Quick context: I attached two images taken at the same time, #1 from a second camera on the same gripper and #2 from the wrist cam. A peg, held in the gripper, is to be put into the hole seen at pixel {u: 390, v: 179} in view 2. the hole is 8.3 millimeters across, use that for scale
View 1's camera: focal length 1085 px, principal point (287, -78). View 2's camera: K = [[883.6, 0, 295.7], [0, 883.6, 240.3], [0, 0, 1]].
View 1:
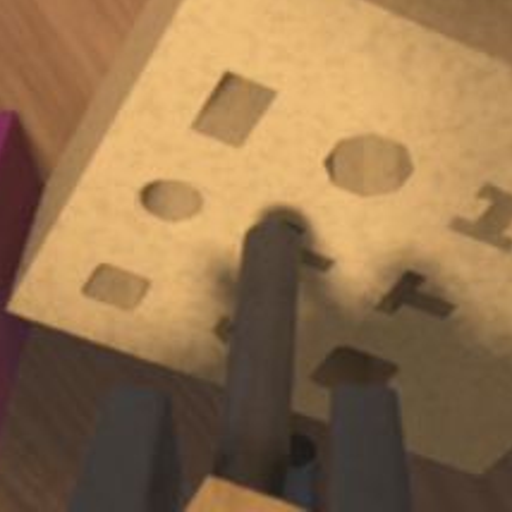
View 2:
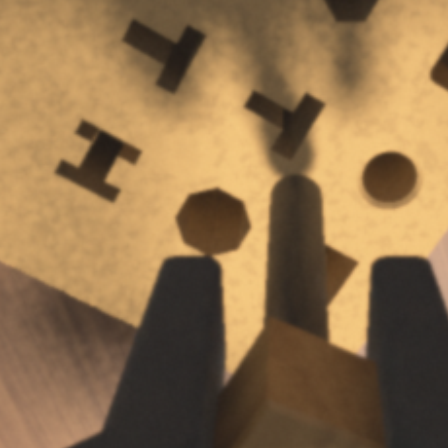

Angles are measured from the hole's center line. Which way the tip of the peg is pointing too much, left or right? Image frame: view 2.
It points too much to the right.
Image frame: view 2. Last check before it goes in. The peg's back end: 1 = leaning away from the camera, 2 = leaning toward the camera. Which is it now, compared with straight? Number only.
1
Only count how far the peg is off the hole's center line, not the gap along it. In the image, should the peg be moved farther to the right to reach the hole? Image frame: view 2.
Yes
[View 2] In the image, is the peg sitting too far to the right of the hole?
No
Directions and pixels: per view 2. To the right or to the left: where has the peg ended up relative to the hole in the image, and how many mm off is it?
To the left, 13.8 mm
